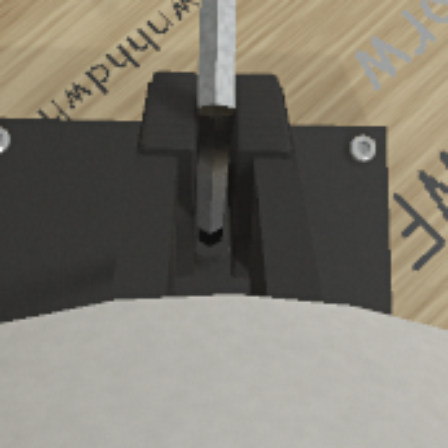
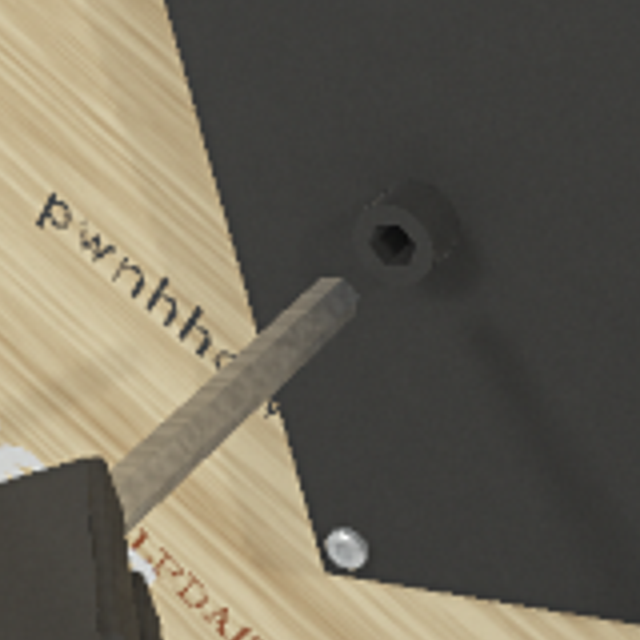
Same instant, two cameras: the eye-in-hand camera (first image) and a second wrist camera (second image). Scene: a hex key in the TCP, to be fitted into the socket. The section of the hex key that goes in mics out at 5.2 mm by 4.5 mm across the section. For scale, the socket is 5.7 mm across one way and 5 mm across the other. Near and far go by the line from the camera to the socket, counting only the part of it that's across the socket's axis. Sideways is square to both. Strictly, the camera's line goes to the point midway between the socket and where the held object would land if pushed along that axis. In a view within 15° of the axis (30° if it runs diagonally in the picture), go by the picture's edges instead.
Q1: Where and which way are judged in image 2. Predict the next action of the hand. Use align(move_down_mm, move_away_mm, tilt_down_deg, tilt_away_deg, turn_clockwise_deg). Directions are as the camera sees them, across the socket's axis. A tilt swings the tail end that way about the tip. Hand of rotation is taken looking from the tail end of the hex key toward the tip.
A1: align(-0.1, 0.0, 0, 0, 0)
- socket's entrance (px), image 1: (210, 233)
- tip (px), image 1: (210, 220)
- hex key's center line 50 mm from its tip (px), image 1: (213, 142)
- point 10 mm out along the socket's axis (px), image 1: (210, 222)
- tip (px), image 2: (339, 295)
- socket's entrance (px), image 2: (392, 245)
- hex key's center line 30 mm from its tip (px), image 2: (178, 445)
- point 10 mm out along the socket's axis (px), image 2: (346, 287)
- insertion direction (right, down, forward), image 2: [0.62, -0.49, 0.61]
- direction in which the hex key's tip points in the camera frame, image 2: [0.62, -0.50, 0.61]
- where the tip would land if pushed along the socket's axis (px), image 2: (392, 246)
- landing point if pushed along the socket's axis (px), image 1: (209, 233)
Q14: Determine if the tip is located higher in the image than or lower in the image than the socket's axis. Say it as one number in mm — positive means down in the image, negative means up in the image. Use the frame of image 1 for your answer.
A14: 0.0
